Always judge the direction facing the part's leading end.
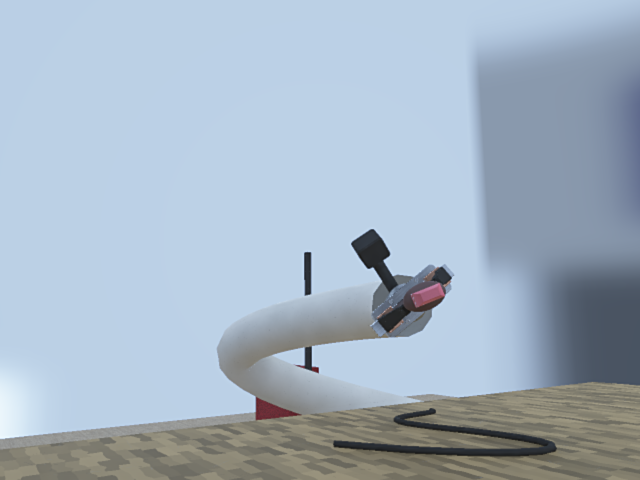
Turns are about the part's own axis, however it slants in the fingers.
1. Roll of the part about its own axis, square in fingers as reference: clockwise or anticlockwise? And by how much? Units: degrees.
18° clockwise

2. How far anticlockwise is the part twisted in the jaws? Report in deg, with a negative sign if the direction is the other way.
-18
